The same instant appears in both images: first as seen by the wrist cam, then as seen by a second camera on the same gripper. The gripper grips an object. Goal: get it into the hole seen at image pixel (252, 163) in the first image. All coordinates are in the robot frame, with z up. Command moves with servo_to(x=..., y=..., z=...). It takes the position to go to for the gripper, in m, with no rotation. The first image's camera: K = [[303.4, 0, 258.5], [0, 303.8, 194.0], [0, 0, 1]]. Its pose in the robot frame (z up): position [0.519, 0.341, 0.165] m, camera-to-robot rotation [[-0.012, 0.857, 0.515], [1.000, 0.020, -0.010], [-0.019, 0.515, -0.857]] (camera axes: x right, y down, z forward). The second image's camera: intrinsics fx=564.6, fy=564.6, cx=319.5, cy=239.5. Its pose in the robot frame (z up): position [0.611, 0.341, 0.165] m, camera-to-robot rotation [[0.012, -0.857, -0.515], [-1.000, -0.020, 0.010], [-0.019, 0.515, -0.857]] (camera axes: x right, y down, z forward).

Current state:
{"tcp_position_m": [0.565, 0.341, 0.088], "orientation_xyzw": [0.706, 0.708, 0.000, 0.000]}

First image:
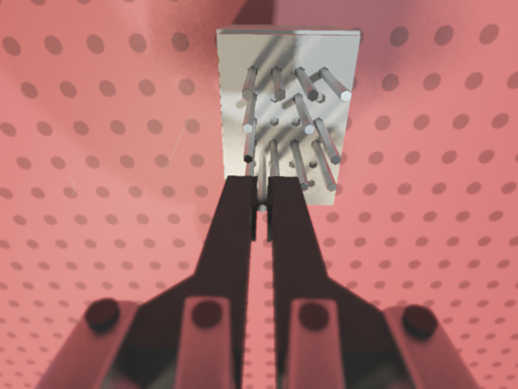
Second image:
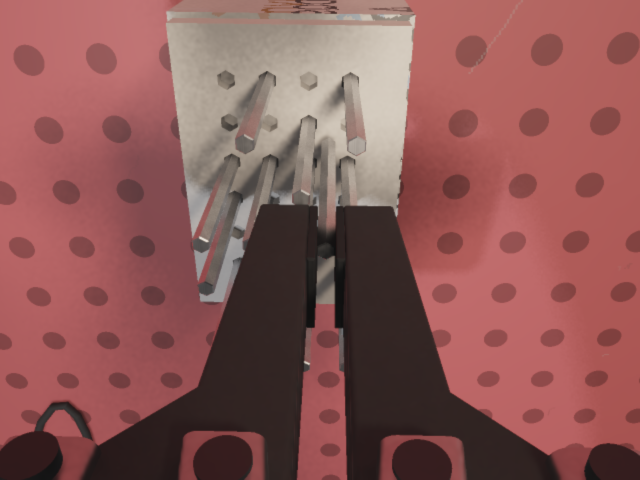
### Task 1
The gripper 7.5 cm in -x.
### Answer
servo_to(x=0.490, y=0.341, z=0.088)
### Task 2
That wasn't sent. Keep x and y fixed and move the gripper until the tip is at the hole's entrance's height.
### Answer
servo_to(x=0.565, y=0.341, z=0.085)
